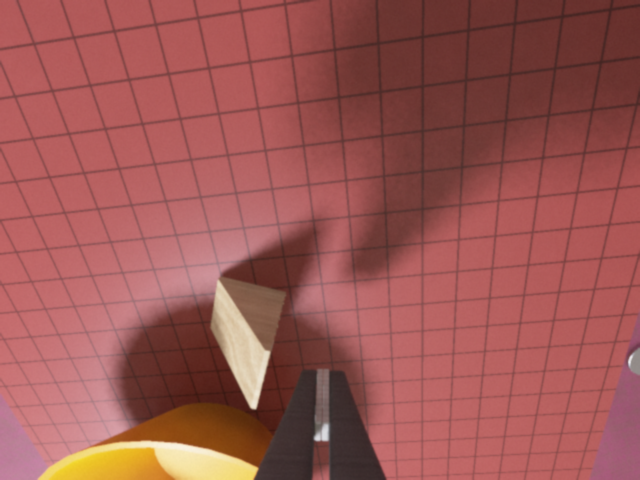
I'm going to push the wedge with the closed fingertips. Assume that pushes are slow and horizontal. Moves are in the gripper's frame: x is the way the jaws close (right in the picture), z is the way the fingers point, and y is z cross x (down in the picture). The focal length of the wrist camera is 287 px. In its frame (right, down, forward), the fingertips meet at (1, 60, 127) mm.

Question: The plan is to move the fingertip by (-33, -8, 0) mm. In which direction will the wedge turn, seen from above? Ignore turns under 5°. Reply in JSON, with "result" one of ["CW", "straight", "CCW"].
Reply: {"result": "straight"}

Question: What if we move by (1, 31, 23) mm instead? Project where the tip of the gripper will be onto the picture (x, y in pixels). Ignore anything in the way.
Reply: (324, 388)

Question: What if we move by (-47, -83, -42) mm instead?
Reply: (101, 216)

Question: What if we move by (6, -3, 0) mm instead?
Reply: (337, 372)
